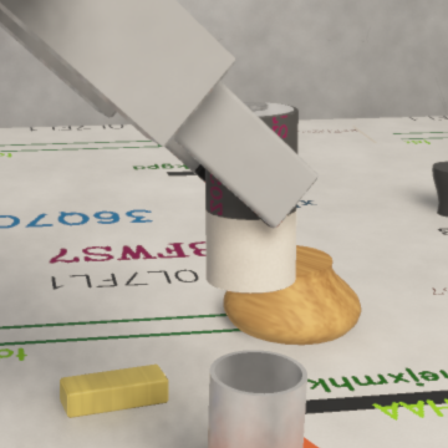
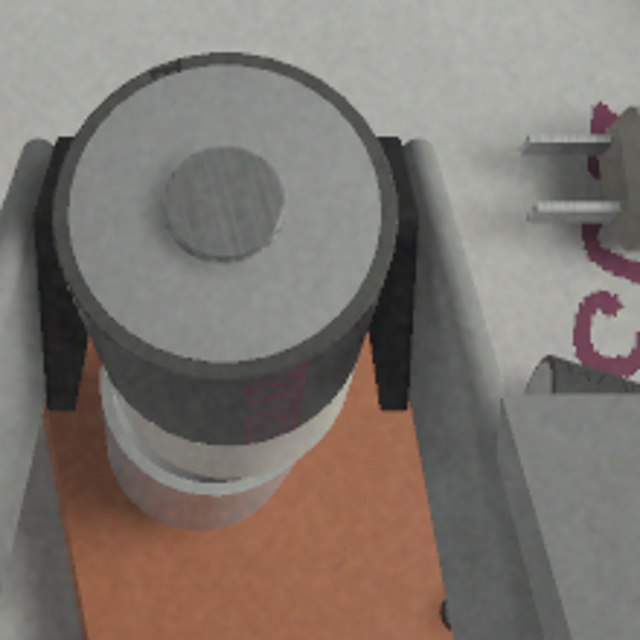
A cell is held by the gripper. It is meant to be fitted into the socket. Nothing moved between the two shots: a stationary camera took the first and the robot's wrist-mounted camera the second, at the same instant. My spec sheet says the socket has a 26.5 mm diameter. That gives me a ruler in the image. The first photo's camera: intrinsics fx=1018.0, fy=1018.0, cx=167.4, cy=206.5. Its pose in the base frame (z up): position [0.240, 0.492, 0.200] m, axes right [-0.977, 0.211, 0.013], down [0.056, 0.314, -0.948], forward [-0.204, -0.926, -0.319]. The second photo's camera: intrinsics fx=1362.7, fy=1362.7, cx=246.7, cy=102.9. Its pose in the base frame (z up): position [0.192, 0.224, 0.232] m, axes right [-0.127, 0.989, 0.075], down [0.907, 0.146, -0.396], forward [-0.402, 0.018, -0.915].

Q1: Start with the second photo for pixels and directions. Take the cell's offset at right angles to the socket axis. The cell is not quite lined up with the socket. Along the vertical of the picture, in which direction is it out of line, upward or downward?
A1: Downward

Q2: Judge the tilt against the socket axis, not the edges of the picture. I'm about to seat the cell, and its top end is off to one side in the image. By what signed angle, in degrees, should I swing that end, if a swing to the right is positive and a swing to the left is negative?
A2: 4°

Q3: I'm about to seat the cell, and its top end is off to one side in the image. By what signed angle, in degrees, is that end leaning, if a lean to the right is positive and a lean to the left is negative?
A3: -4°

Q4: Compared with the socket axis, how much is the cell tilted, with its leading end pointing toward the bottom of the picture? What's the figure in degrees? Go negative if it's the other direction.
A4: 0

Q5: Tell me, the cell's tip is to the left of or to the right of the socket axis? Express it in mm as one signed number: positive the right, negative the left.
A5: +0.4
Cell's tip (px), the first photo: [250, 279]
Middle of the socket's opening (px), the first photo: [258, 372]
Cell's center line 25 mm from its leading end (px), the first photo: [251, 195]
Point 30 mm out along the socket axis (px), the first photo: [262, 280]
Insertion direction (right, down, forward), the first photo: [-0.01, 0.95, 0.32]
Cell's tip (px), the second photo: [231, 356]
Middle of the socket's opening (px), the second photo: [213, 379]
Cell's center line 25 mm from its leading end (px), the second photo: [228, 295]
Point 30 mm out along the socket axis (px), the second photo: [227, 321]
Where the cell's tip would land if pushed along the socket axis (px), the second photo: [216, 410]
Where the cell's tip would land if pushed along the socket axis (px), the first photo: [246, 374]
